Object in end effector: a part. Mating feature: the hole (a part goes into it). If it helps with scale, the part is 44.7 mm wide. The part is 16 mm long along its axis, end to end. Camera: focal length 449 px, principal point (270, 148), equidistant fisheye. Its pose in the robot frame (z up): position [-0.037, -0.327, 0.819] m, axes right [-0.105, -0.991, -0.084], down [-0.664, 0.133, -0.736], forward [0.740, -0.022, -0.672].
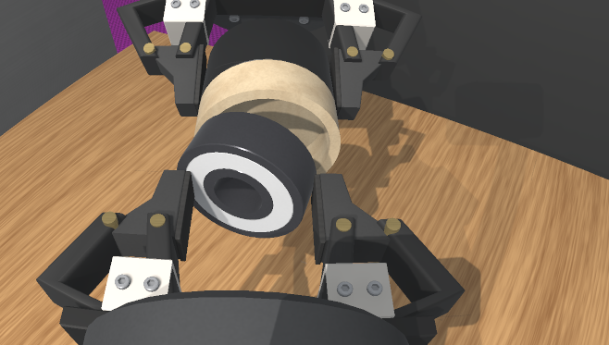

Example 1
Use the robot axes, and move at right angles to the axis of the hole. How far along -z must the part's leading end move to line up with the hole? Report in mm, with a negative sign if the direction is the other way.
0.1

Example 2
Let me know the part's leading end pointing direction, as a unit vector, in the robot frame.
[0.91, -0.42, 0.00]

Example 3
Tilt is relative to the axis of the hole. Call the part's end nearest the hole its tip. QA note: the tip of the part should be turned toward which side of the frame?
Left

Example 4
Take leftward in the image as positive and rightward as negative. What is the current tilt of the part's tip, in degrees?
-18°

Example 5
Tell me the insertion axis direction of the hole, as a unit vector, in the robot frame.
[0.99, -0.12, 0.06]

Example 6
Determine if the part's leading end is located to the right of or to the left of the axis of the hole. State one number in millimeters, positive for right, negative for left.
-4.4

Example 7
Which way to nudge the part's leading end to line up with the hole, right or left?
right

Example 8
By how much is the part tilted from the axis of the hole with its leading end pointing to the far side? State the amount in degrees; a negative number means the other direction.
1

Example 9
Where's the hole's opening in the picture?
(267, 147)

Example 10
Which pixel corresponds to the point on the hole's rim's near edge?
(269, 98)

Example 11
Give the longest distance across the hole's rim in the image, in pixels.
125

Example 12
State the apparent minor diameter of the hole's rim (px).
88

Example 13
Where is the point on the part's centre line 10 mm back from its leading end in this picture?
(243, 183)

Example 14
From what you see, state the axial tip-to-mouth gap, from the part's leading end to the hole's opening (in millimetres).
7.4

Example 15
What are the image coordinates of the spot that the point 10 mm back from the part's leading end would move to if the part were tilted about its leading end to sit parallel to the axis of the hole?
(253, 185)

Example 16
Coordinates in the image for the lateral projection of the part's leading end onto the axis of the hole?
(266, 162)

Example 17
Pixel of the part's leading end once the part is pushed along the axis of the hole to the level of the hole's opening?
(254, 147)
